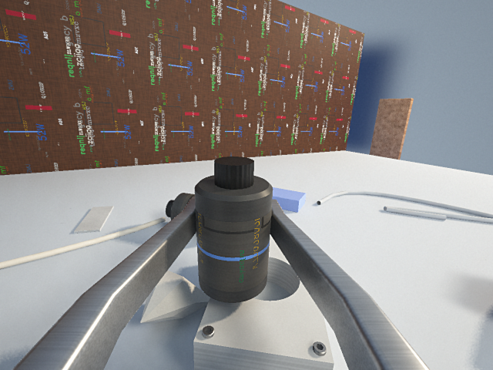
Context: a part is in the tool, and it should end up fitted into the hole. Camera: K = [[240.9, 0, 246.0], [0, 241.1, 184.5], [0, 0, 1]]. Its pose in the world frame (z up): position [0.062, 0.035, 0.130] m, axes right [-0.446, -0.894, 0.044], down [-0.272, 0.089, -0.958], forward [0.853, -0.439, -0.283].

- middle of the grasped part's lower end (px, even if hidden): (233, 279)
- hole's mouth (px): (265, 275)
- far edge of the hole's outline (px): (264, 256)
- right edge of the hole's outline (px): (299, 277)
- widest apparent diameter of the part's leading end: 61 px
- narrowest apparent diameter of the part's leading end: 42 px
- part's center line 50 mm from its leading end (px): (233, 203)
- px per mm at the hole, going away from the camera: 1.0
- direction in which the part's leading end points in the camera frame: [-0.03, 0.95, 0.32]
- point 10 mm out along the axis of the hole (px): (266, 262)
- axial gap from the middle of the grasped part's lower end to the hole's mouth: 7 mm
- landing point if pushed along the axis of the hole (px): (232, 288)
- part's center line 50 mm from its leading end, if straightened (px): (235, 201)
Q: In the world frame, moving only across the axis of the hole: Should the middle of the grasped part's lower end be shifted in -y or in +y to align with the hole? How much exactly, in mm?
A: -y, 25 mm
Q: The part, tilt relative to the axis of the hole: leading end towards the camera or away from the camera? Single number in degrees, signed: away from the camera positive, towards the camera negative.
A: 2
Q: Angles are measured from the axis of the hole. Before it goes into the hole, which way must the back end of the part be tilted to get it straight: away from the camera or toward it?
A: The back end must be tilted 2° away from the camera.
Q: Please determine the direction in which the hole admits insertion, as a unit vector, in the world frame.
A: [0.00, 0.00, -1.00]
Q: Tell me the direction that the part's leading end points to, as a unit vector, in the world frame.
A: [0.03, -0.03, -1.00]
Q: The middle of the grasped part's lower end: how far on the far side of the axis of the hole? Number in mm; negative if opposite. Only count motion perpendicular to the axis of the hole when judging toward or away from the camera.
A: -15
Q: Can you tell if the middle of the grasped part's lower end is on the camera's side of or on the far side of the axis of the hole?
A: camera's side
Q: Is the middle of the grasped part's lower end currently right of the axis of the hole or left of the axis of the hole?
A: left
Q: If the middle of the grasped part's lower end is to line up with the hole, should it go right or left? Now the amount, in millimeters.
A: right, 20 mm
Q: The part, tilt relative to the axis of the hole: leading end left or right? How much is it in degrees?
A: right, 1°
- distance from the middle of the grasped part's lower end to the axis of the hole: 25 mm
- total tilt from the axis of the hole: 3°
